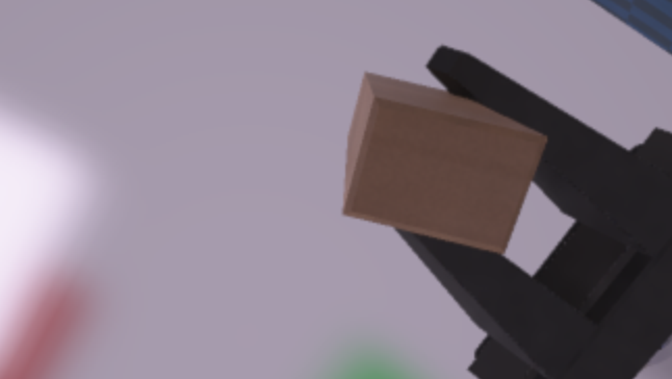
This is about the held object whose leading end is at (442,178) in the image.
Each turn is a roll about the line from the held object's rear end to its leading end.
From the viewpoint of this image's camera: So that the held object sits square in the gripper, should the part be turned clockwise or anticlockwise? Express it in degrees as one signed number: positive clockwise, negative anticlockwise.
+20
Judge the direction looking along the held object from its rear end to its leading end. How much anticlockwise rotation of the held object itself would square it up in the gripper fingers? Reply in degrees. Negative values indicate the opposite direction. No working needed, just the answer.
+20
